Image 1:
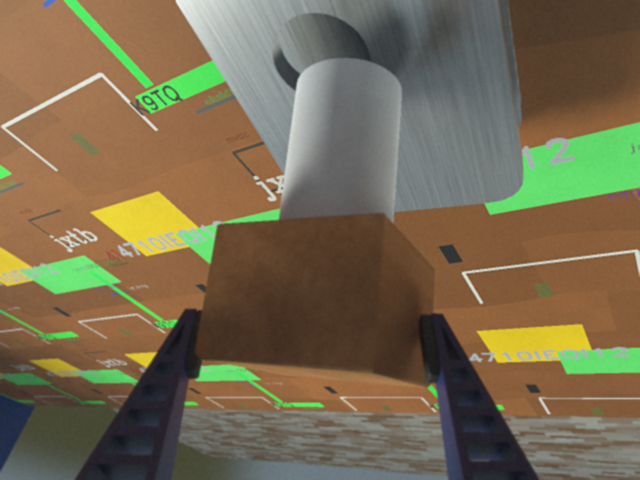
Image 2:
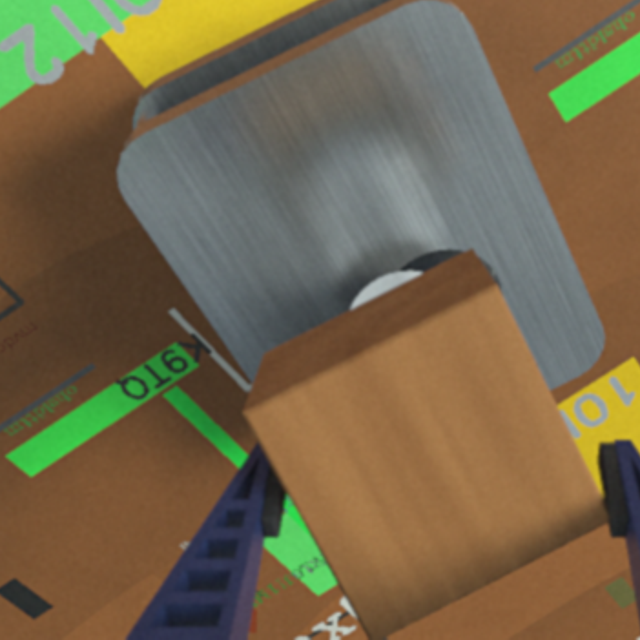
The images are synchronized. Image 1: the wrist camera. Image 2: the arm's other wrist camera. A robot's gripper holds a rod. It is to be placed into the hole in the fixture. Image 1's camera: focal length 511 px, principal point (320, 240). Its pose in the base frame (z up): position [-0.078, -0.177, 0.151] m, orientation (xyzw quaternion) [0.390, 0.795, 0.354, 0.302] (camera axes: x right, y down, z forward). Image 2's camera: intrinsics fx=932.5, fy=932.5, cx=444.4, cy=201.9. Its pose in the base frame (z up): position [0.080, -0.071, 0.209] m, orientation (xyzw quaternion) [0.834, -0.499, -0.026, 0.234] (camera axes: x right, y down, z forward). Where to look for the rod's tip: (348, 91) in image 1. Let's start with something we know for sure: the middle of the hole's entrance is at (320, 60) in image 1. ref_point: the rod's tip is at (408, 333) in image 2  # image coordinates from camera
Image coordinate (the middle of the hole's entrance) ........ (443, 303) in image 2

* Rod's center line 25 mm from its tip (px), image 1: (339, 182)
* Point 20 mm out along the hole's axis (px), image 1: (304, 109)
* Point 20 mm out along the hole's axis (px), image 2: (462, 354)
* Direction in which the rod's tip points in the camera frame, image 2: [-0.09, -0.13, 0.99]
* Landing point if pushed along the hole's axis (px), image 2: (400, 306)
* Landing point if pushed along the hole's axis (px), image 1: (355, 66)
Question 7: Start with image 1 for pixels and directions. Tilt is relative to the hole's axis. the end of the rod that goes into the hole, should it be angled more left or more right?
right
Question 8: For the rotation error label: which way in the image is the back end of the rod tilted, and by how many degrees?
Right, 9°
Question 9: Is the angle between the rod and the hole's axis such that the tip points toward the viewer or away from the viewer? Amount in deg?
16 degrees toward
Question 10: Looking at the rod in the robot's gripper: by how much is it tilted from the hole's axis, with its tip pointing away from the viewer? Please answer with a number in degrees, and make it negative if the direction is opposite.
-16
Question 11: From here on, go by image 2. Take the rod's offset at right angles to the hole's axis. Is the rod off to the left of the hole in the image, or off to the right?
It's off to the left.
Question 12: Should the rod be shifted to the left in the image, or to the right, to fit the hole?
It should be shifted to the right.
